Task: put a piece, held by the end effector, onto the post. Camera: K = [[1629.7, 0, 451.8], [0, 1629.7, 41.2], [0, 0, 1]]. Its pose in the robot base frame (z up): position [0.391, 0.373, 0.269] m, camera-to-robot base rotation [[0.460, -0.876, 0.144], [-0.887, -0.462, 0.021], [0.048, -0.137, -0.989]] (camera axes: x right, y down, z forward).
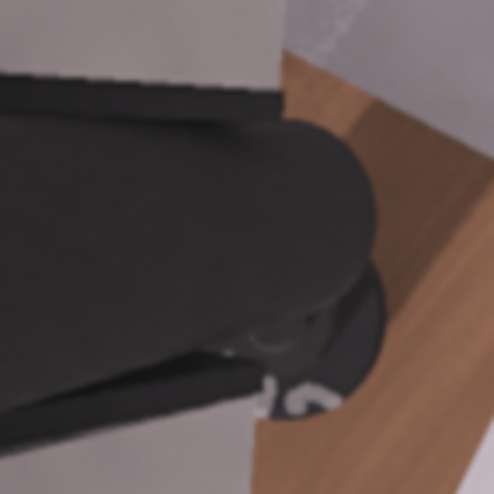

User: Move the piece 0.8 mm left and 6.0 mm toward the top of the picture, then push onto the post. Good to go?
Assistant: No. That move goes the wrong way. Swing the piece's rear end 17.9 degrees right and 4.7 degrees toward the top of the picture, pivoting on its leading end. Shift the piece 0.8 mm left and 6.0 mm toward the bottom of the picture. Then guide it straight on.

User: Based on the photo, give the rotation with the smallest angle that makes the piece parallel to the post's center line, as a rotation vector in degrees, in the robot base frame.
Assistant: [14, 12, 0]

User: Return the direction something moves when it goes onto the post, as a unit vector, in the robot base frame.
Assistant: [0.00, 0.00, -1.00]

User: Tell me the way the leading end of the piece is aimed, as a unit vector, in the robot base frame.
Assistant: [0.21, -0.23, -0.95]

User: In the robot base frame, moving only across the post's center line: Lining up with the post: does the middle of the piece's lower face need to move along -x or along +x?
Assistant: -x

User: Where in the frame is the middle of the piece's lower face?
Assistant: (284, 216)

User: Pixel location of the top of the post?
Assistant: (269, 327)

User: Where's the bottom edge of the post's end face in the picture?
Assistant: (269, 347)

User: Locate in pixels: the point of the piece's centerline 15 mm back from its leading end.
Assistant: (165, 233)

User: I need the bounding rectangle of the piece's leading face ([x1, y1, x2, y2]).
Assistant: [193, 117, 378, 315]

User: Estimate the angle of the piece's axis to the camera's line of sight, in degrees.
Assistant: 21.2 degrees

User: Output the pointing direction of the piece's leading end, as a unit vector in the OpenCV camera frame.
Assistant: [0.26, 0.05, 0.96]

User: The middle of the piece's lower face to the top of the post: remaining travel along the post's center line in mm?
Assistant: Can't tell exactly when looking along the axis: about 0 to 6 mm. A look from the side would settle it.

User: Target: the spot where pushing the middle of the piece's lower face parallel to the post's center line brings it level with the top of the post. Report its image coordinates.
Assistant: (286, 217)
